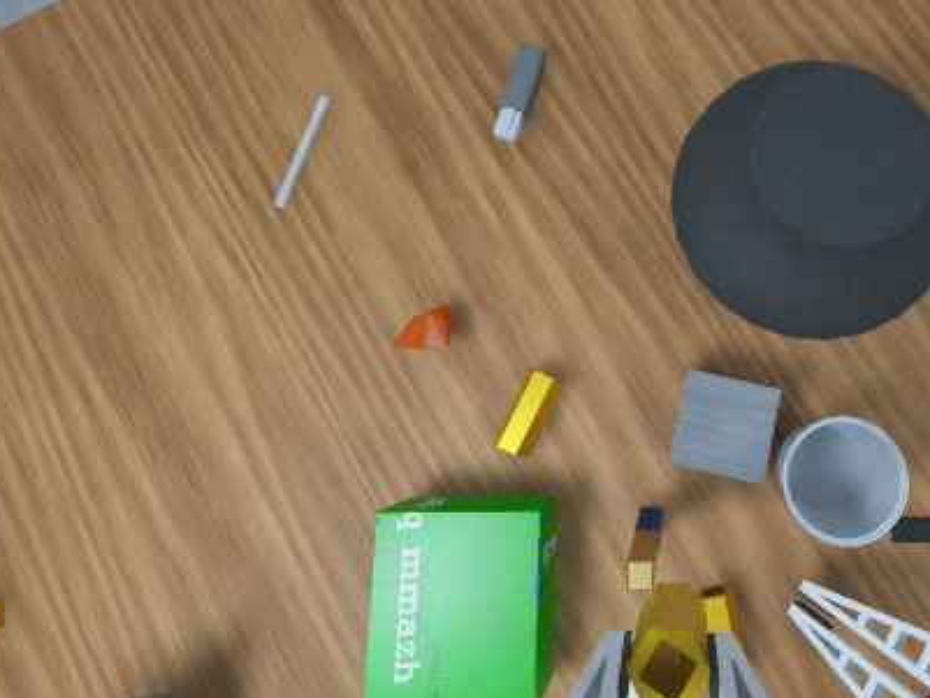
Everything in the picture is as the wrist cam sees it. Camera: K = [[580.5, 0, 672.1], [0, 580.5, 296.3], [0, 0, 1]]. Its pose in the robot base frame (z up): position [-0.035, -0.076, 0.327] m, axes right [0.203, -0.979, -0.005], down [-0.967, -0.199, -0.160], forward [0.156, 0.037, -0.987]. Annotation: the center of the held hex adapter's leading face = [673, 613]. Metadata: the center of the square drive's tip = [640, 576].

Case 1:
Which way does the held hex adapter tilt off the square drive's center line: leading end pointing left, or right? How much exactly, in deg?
2° right

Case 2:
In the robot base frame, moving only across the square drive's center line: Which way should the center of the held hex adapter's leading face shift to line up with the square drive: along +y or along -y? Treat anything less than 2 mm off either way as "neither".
+y

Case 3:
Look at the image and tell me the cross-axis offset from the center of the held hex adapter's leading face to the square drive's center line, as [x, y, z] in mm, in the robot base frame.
[-0.9, 11.5, 0.0]

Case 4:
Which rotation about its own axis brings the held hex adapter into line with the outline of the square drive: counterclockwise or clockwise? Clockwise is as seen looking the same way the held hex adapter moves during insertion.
Counterclockwise

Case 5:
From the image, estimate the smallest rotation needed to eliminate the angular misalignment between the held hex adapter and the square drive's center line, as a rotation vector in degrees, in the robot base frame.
[2, -3, 0]

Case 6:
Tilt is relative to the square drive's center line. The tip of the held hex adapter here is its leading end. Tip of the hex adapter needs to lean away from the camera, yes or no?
No

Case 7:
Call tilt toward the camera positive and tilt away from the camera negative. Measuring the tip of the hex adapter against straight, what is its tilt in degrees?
-3°

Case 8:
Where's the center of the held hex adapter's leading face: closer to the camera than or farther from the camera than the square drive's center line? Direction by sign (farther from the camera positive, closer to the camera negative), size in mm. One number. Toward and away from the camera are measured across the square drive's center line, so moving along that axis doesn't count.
+0.3

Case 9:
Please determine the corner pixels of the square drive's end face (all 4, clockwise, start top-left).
[628, 563], [652, 564], [651, 589], [627, 588]

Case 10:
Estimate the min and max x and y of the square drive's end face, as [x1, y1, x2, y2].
[627, 563, 652, 589]

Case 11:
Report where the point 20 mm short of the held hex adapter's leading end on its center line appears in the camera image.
[671, 638]

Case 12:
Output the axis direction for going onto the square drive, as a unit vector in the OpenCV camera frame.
[0.00, 0.16, 0.99]

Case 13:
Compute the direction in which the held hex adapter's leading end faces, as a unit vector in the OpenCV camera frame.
[0.03, 0.21, 0.98]

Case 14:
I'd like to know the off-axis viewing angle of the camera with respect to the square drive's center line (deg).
17

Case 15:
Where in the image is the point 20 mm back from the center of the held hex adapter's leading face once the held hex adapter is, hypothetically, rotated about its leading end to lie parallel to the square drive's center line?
[672, 643]

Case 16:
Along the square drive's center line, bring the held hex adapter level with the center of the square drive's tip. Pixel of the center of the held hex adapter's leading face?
[673, 581]
